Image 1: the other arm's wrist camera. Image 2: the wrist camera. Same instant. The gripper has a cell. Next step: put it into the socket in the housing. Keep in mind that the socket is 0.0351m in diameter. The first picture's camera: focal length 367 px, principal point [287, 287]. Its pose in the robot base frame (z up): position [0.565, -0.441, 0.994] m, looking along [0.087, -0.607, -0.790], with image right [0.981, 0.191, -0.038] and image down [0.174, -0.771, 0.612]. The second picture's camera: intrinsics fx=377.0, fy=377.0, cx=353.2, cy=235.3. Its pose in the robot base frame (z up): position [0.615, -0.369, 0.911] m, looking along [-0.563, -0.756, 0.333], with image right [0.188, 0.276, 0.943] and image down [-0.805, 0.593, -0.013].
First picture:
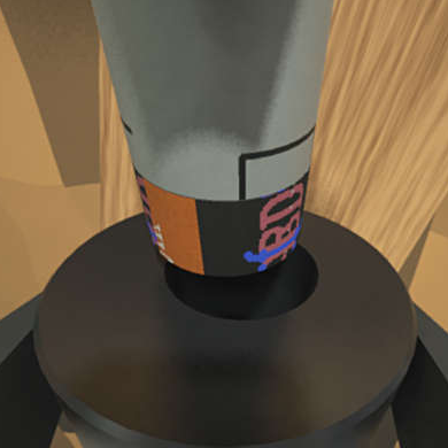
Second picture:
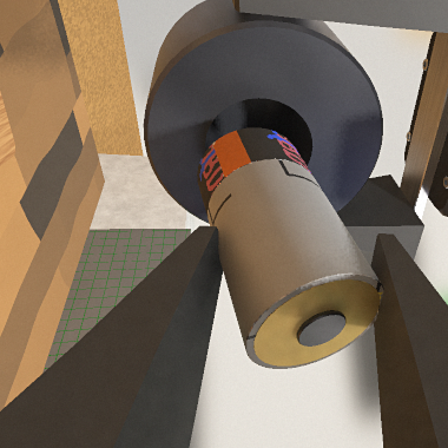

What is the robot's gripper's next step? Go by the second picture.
Tilt the cell's rear end 8° to the left and 2° toward the viewer, pivoting on its tip. Shift the cell 4.7 mm to the right and 3.4 mm toward the viewer. Then push it straight in.
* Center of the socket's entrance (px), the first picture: [243, 266]
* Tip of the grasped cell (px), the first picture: [227, 224]
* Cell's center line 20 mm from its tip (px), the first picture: [223, 137]
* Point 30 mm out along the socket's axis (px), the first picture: [247, 132]
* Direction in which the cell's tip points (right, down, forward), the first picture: [-0.08, 0.66, 0.75]
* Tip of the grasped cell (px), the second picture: [251, 174]
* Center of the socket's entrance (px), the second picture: [261, 149]
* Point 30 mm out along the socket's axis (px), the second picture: [273, 203]
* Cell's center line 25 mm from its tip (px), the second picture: [273, 223]
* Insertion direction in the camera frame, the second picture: [-0.28, -0.67, 0.69]
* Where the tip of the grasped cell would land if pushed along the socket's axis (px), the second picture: [249, 160]
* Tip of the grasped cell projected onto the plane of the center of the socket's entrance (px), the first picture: [227, 255]
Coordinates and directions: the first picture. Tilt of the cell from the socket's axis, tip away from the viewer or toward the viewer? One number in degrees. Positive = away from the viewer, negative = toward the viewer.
9
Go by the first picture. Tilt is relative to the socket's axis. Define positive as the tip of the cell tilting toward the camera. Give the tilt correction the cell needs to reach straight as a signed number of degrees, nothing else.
9
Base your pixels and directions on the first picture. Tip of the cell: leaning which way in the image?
Right
